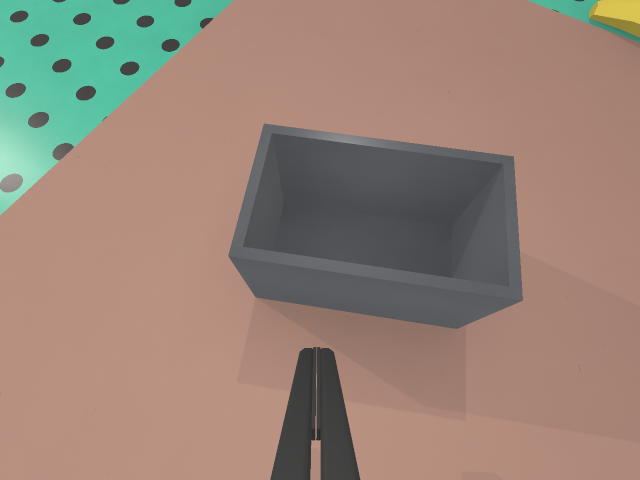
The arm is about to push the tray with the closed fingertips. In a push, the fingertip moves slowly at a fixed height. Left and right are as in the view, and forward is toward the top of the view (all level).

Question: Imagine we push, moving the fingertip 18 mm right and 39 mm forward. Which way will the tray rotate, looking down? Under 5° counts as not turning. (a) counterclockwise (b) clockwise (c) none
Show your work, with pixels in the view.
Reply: The push goes from (316, 352) to (365, 241).
In the view, it goes mostly up.
The center of mass is at (367, 239). Projected to the push's height, it's at (376, 213).
The push's line passes through the center of mass.
Pushing up, through the center of mass, slides it with almost no turn.
Answer: c
